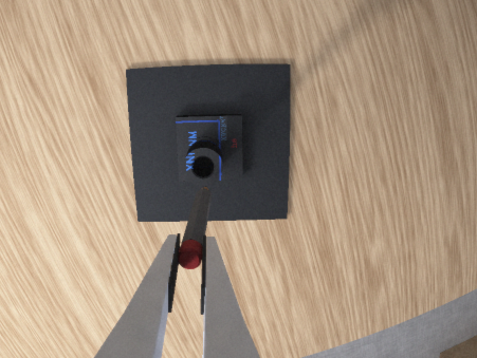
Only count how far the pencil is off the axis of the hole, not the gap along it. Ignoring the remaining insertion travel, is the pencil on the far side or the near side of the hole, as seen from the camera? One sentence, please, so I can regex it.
It is on the far side.

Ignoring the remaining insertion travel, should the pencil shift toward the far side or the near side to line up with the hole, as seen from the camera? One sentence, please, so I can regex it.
It should shift toward the near side.

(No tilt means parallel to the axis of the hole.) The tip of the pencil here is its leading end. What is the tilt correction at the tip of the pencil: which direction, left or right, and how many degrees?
Left, 2°

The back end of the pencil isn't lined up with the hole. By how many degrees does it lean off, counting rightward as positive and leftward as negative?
-2°

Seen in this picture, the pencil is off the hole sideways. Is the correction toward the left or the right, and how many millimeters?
Toward the left, 3 mm
